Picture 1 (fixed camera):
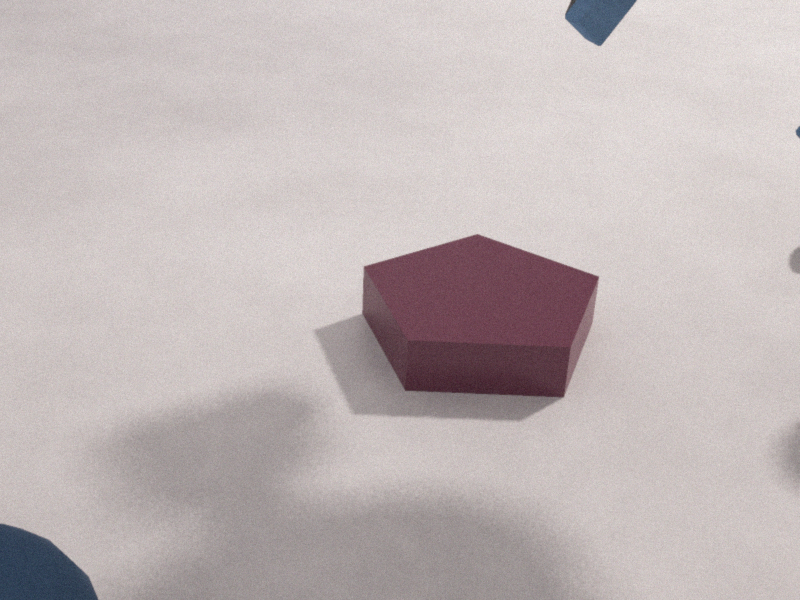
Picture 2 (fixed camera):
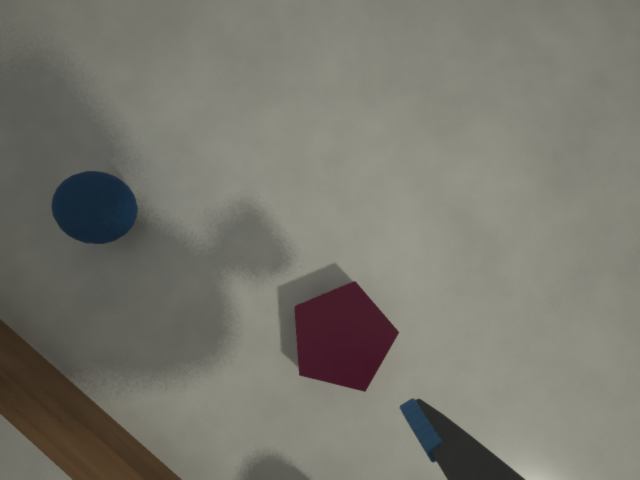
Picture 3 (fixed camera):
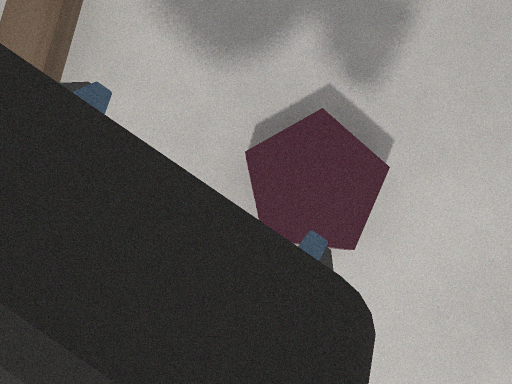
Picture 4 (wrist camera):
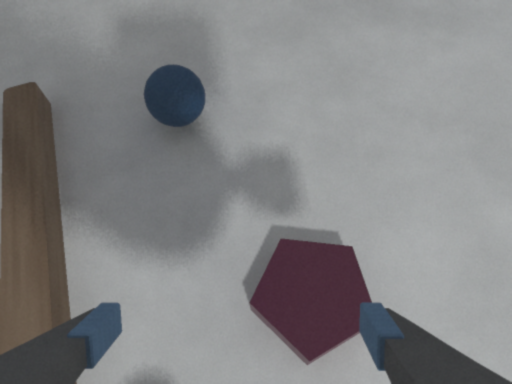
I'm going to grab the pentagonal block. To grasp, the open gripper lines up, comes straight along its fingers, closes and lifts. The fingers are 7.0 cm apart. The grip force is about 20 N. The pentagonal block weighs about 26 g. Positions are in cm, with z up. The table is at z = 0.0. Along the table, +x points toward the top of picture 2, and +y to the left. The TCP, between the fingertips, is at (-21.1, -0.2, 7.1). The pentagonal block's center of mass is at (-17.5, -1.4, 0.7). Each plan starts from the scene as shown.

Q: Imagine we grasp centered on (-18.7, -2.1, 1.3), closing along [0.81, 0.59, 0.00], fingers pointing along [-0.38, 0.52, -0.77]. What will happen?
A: A finger hits the pentagonal block on the way in.

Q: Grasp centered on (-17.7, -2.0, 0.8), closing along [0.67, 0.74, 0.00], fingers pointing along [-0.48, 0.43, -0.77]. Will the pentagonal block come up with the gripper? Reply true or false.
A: true

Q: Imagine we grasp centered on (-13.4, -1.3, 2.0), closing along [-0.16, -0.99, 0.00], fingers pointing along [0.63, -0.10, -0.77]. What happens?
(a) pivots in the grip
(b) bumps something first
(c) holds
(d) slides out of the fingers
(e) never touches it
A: e
